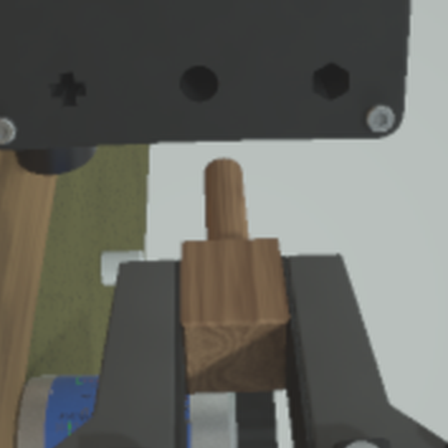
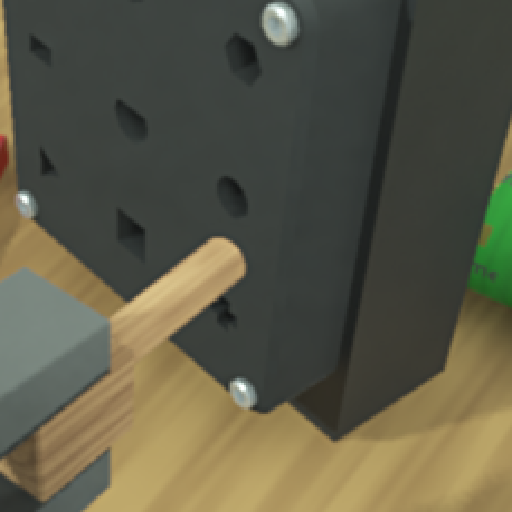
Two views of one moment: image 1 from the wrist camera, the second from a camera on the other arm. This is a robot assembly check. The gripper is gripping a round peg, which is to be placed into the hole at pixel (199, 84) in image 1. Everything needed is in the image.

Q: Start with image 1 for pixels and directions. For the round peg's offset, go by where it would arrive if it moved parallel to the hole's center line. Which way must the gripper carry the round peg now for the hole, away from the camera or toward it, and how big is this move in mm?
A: Toward the camera, 13 mm.

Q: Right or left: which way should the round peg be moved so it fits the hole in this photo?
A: left

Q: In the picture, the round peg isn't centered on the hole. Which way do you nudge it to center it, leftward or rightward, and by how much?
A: Leftward, 4 mm

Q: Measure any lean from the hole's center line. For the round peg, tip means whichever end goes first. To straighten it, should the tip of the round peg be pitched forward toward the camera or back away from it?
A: The tip should be pitched back away from the camera.

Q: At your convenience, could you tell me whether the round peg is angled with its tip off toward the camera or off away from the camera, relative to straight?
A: Toward

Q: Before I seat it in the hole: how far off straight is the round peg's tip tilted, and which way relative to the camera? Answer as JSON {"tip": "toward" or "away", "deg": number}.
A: {"tip": "toward", "deg": 10}
